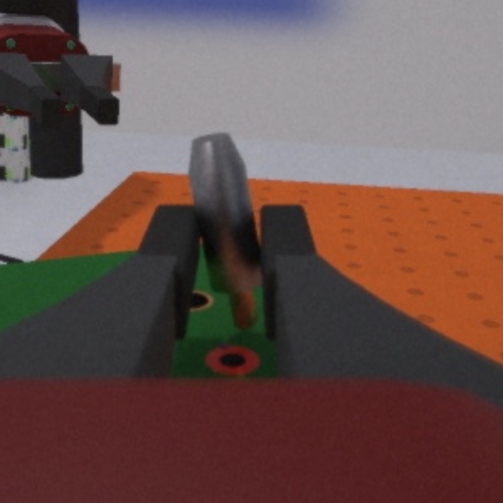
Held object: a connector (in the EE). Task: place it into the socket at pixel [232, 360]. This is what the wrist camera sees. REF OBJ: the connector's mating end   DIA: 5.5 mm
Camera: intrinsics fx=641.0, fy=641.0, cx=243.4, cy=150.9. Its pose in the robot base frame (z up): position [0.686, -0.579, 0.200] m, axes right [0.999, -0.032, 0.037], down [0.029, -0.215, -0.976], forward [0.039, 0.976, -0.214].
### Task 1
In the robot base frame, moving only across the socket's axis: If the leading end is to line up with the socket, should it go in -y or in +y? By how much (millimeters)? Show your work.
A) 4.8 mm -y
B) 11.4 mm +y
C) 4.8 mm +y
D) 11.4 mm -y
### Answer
Move right ≈ -2.6 mm, along [1.00, -0.05, 0.00]
Move away from the camera ≈ -11.5 mm, along [0.05, 1.00, 0.00]
y: -2.6 × -0.05 + -11.5 × 1.0 = -11.4 mm
Answer: D

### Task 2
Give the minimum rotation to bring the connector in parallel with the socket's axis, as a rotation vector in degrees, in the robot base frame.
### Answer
[0, 12, 0]

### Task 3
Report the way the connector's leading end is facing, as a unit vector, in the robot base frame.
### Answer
[0.21, 0.00, -0.98]

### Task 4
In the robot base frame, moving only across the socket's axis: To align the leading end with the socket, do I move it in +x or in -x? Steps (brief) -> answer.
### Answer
Move right ≈ -2.6 mm, along [1.00, -0.05, 0.00]
Move away from the camera ≈ -11.5 mm, along [0.05, 1.00, 0.00]
x: -2.6 × 1.0 + -11.5 × 0.05 = -3.2 mm
Answer: -x

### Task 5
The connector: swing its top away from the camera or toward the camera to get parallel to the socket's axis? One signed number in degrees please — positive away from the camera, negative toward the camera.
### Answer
1

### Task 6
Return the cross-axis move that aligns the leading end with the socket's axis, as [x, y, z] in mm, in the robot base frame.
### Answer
[-3.1, -11.3, 0.0]

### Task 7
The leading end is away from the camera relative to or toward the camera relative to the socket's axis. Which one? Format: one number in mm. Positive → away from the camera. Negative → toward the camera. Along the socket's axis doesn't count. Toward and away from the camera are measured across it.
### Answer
11.5

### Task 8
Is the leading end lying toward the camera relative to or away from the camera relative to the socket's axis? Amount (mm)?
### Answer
11.5 mm away
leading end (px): (246, 325)
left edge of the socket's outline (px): (218, 359)
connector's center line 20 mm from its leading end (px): (230, 243)
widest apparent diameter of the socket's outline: 27 px
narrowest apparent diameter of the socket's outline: 15 px
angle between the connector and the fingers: 90°
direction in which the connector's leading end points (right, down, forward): [0.17, 0.96, 0.22]
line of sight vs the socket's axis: 60°
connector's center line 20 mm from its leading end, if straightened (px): (249, 241)
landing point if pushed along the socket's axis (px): (245, 333)
